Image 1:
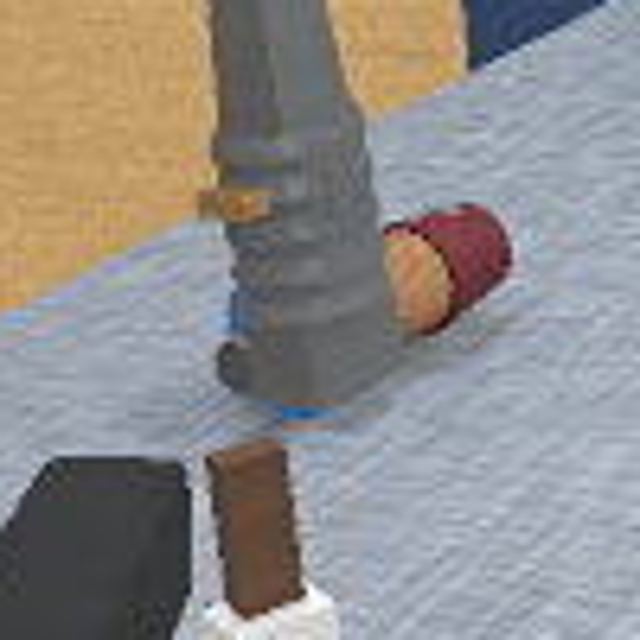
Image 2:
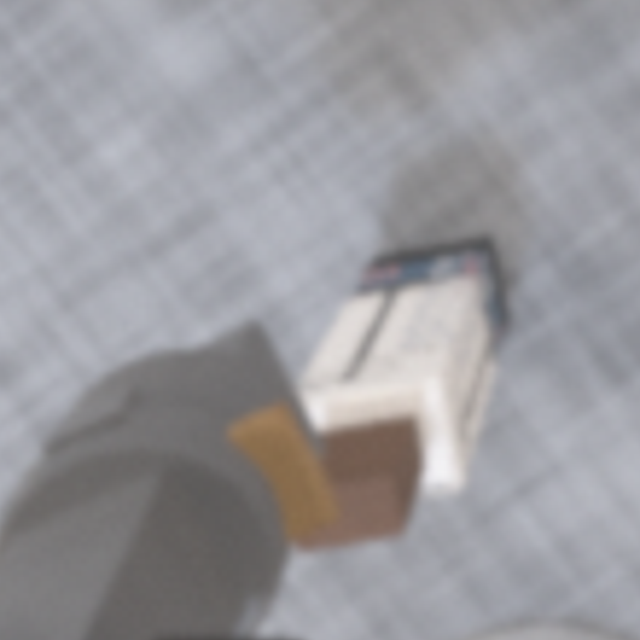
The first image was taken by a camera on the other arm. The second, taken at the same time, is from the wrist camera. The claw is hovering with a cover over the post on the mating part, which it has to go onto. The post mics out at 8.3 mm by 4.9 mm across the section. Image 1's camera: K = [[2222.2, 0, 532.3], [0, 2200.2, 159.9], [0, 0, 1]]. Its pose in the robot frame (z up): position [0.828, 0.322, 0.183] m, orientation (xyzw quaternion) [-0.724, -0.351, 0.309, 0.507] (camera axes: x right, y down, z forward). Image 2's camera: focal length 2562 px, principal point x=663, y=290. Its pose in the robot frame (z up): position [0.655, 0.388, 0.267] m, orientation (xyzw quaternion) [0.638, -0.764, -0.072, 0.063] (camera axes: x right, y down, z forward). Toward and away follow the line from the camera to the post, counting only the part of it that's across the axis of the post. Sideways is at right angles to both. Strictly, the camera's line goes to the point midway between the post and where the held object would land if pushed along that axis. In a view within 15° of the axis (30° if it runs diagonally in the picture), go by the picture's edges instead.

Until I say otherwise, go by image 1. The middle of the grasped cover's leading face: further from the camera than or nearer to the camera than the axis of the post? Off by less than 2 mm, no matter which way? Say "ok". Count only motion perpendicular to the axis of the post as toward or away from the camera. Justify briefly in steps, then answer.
Image 1: leading end at x=332, y=384, post at x=244, y=450
Image 2: leading end at x=205, y=424, post at x=345, y=515
Let g be the gap along the axis, d the offset away from image 1's camera, and s the offset to the right in image 1
s ≈ 11.0 mm
In image 1 it looks 6.0 mm out along the axis: 0.92 g + 0.4 d - 0.01 s = 6.0
In image 2 it looks -2.2 mm out along the axis: 0.3 g + 0.94 d + 0.14 s = -2.2
Solving: g = 9.7 mm, d = -7.1 mm
Final answer: Nearer
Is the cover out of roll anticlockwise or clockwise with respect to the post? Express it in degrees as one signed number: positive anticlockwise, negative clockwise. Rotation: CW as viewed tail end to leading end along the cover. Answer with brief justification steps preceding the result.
Across its leading end, its midline runs from x=286, y=407 to x=376, y=361
Matched to the post, that would run from x=276, y=403 to x=386, y=364
So it's rolled about 15° anticlockwise
Final answer: 15
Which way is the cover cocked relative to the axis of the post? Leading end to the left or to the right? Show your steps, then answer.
Leading end at x=332, y=384
30 mm back along its center line: x=288, y=134
If it were straight, that would be at x=299, y=135
The difference has a component of 10.5 px to the left
At about 9.13 px/mm, that's 10.5 / 9.13 = 1.2 mm
Its tail end leans asin(1.2 / 30) = 2° that way, so its leading end points to the right
Final answer: Right
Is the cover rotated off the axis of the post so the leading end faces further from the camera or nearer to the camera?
Nearer
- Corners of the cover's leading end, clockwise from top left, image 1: x=252, y=399, x=343, y=355, x=410, y=368, x=320, y=414
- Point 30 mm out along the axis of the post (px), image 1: x=210, y=212
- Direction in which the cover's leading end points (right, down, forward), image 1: [0.14, 0.95, 0.27]
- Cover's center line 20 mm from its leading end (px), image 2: x=161, y=511
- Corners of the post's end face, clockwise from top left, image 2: x=285, y=494, x=391, y=475, x=404, y=536, x=298, y=554
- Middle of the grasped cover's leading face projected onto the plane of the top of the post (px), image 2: x=227, y=393
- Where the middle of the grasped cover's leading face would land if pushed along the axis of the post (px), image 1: x=342, y=460
